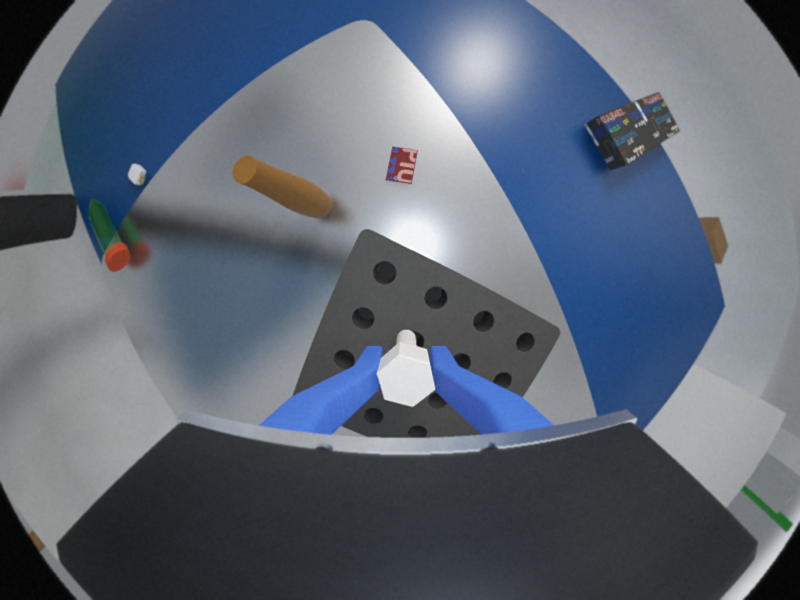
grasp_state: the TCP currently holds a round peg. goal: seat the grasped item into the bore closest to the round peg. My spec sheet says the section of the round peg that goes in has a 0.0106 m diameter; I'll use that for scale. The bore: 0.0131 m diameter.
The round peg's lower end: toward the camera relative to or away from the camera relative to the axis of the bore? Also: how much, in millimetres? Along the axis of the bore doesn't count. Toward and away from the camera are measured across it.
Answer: toward, 4.6 mm

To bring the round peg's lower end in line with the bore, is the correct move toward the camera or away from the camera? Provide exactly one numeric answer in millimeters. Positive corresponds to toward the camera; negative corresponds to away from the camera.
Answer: -4.6
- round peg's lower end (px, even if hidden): (406, 338)
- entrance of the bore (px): (413, 342)
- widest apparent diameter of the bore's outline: 22 px
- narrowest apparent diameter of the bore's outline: 21 px
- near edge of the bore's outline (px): (412, 331)
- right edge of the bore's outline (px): (424, 341)
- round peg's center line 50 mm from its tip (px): (406, 378)
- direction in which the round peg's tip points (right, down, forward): [-0.01, -0.18, 0.98]
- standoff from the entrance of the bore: 6.3 mm
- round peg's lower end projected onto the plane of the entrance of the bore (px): (406, 335)
